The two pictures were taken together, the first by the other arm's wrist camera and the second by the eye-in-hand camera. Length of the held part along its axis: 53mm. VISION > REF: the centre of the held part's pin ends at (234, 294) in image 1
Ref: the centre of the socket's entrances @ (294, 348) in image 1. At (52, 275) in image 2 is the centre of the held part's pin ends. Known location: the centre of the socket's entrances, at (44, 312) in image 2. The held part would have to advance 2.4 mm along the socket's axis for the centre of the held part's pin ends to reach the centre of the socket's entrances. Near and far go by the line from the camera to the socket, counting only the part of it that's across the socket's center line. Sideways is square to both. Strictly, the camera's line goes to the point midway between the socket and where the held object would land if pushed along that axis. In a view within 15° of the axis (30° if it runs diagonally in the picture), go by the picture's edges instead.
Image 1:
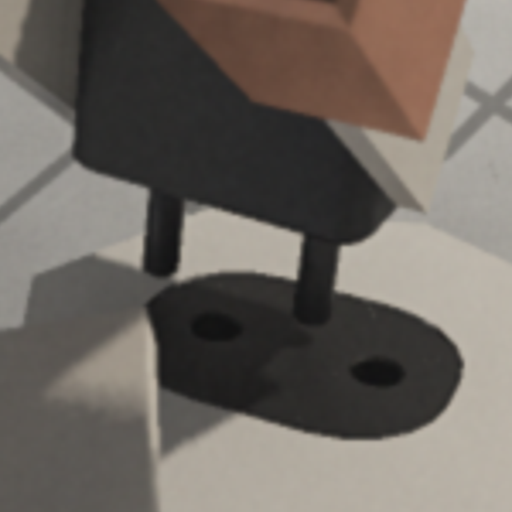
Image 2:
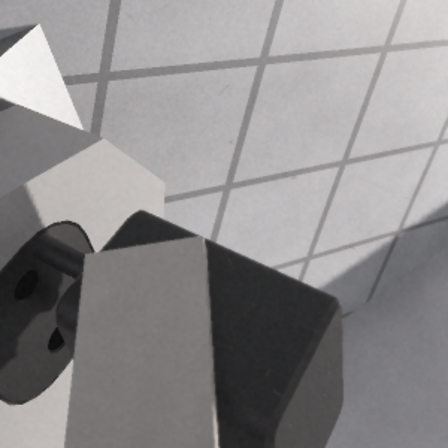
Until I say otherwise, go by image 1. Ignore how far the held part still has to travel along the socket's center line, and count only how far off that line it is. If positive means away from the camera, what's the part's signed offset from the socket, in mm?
+6 mm
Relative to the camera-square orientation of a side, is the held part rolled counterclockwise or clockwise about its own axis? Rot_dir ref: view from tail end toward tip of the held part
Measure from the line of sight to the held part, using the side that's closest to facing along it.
clockwise
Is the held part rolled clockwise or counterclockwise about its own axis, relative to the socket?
clockwise
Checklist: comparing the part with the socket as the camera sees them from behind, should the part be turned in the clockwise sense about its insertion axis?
No
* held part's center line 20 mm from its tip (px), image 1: (253, 134)
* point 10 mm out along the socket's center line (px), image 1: (304, 268)
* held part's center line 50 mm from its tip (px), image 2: (295, 408)
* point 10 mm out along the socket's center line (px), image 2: (84, 335)
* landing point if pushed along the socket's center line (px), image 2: (43, 270)
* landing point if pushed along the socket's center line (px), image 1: (232, 313)
